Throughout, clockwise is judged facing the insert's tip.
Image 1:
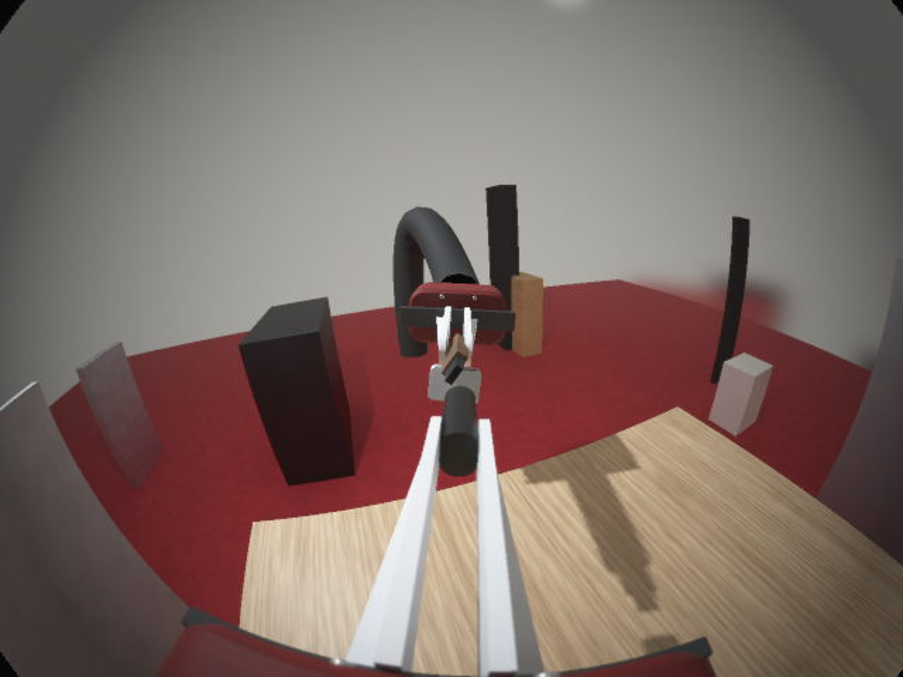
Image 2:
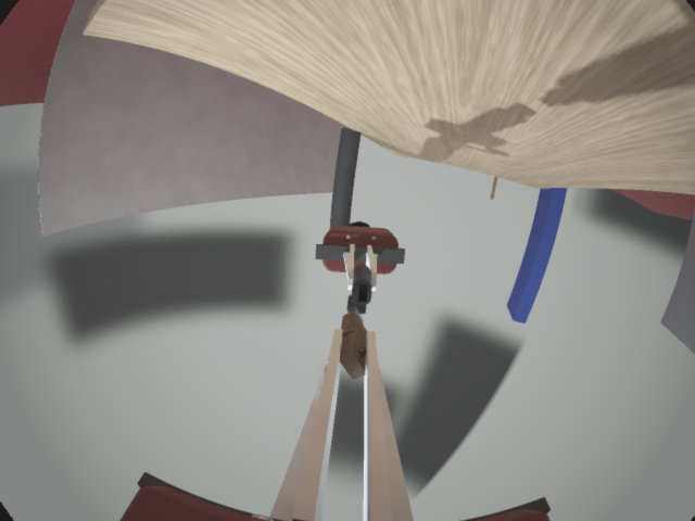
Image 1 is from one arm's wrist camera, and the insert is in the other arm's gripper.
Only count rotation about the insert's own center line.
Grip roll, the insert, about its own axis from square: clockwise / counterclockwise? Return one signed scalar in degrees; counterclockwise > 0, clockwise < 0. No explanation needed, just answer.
-31
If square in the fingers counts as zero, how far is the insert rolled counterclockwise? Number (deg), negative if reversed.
-31
